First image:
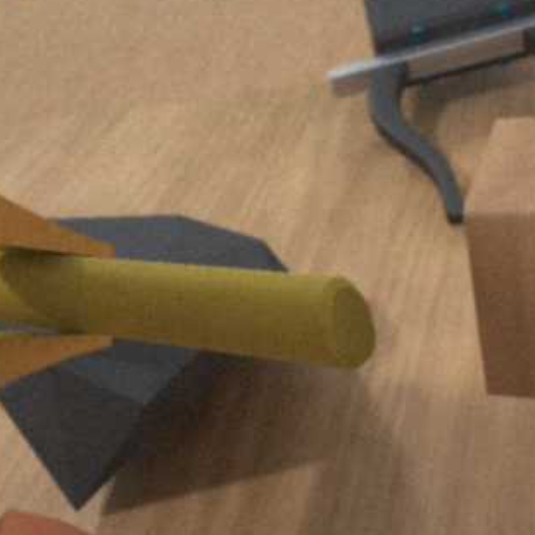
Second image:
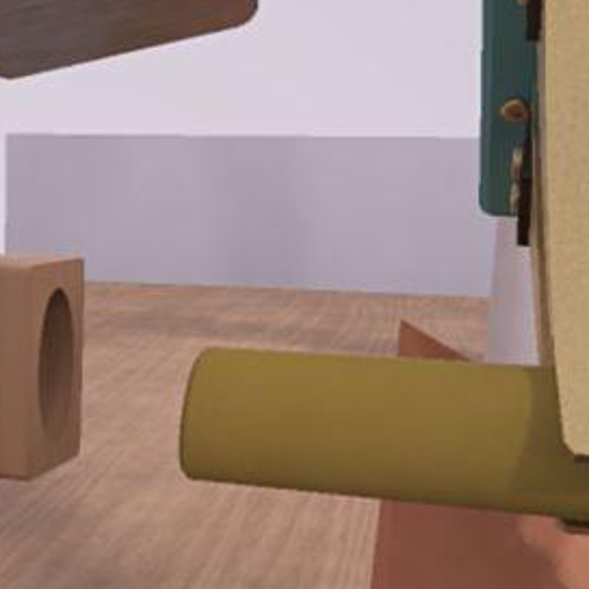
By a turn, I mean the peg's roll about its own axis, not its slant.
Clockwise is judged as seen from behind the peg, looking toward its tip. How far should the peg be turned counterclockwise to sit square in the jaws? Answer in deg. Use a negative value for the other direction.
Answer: -25
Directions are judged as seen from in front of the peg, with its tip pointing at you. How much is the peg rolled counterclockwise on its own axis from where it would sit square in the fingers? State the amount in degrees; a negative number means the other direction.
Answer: -25
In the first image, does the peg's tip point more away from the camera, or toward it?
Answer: Toward
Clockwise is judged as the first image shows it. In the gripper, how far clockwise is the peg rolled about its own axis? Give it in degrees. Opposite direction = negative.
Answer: 25
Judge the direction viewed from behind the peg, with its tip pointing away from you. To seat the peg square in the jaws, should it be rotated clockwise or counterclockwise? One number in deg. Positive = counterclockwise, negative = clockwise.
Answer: -25
